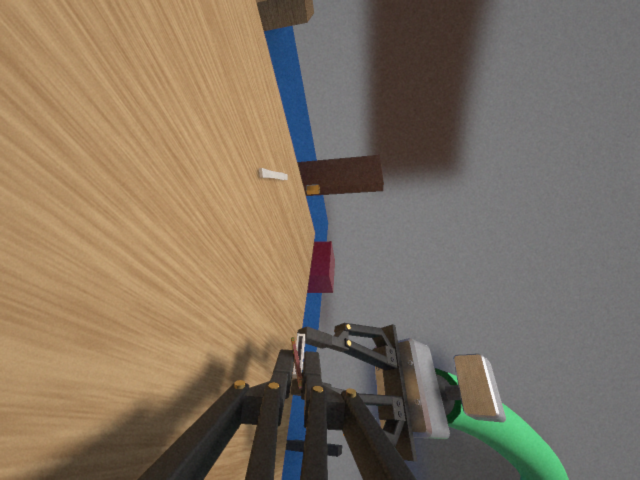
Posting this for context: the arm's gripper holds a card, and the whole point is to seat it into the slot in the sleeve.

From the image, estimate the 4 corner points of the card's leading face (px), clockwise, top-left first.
(291, 351), (294, 350), (302, 387), (299, 388)
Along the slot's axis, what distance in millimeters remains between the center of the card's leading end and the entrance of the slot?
Hard to tell from nearly end-on: about 0 to 10 mm. A side view would settle it.
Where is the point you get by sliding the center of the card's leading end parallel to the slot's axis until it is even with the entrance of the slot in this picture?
(296, 370)
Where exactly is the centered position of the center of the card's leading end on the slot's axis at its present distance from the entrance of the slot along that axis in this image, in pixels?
(299, 351)
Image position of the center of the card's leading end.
(296, 368)
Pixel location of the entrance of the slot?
(299, 353)
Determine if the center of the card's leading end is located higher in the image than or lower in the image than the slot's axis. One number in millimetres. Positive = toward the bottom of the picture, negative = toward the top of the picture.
11.4
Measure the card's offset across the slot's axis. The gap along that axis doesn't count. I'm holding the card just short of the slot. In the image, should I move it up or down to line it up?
up
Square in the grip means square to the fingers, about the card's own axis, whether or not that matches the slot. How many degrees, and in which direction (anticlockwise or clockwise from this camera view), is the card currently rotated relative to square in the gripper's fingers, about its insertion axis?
19°, anticlockwise
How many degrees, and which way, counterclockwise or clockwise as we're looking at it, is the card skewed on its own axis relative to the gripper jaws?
19 degrees counterclockwise
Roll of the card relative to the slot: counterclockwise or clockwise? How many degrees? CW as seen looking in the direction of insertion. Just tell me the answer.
19° counterclockwise
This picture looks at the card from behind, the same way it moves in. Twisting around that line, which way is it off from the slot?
Counterclockwise.
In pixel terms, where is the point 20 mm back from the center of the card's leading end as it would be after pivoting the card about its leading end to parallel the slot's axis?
(296, 361)
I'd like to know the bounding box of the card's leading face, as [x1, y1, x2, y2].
[291, 350, 302, 388]
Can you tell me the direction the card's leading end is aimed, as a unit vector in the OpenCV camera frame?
[-0.07, 0.64, 0.76]
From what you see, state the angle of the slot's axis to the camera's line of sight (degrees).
14
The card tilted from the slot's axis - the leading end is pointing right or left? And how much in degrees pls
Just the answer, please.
0°
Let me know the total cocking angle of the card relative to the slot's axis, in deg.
0
